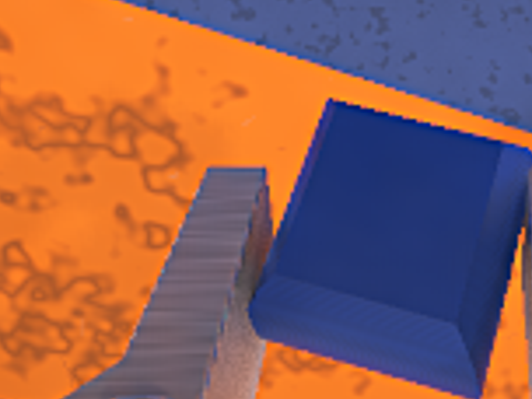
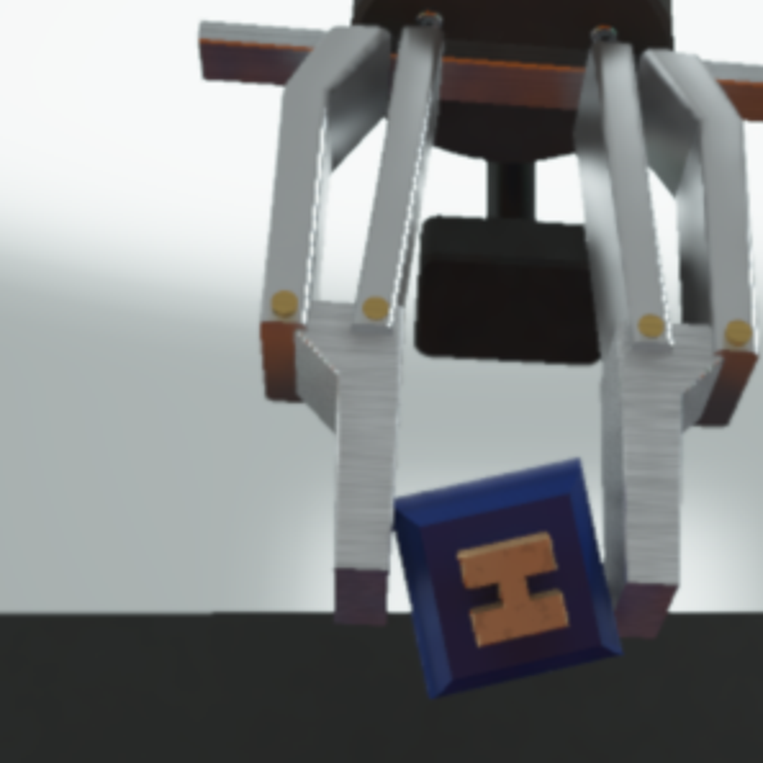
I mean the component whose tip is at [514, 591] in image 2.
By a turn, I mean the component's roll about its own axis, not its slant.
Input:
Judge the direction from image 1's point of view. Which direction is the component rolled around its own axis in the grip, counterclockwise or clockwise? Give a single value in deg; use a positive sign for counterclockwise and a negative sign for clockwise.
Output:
-16
